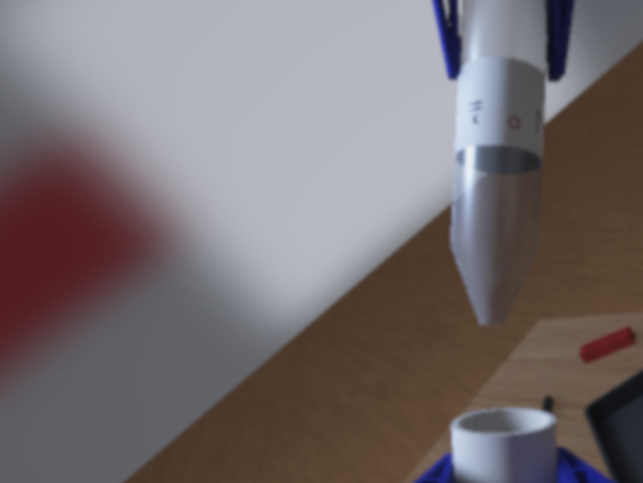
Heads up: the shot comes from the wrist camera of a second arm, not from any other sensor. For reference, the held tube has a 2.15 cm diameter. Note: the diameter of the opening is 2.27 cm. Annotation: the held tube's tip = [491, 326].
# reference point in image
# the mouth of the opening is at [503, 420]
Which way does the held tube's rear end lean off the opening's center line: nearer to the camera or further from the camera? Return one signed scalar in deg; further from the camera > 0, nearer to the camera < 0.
10
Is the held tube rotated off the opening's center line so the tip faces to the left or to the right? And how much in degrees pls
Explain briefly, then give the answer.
Tip at [491, 326]
50 mm back along its center line: [500, 124]
If it were straight, that would be at [481, 112]
The difference has a component of 18.9 px to the right
At about 4.16 px/mm, that's 18.9 / 4.16 = 4.5 mm
Its rear end leans asin(4.5 / 50) = 5° that way, so its tip points to the left
Answer: 5° left
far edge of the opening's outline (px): [503, 409]
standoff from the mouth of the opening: 23.3 mm
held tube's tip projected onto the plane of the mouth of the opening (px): [495, 417]
